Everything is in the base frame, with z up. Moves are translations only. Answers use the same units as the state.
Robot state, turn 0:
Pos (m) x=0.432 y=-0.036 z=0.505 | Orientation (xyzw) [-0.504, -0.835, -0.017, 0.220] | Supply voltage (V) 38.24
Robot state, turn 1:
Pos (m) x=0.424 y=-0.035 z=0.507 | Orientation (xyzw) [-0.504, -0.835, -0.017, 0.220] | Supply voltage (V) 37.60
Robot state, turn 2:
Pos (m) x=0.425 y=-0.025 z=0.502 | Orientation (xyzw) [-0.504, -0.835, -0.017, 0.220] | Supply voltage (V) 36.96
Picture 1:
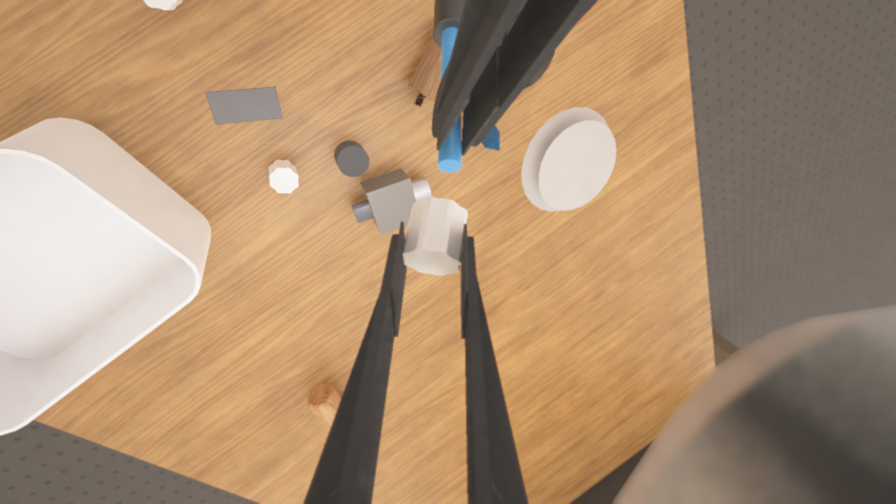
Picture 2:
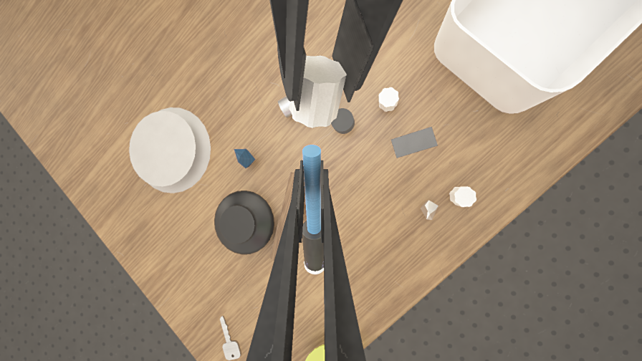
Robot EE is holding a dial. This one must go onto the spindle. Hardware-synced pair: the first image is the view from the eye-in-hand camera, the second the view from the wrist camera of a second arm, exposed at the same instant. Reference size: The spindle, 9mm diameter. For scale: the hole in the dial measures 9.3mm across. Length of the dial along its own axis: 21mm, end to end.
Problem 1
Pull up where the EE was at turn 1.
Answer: x=0.424 y=-0.035 z=0.507
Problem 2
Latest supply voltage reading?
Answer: 36.96 V
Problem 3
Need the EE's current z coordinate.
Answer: 0.502 m
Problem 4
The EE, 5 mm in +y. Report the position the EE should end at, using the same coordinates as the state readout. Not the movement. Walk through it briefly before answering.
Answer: Now at x=0.425 y=-0.025 z=0.502
Move by x=0.000 y=0.005 z=0.000
x: 0.425 + 0.000 = 0.425
y: -0.025 + 0.005 = -0.020
z: 0.502 + 0.000 = 0.502
So: x=0.425 y=-0.020 z=0.502
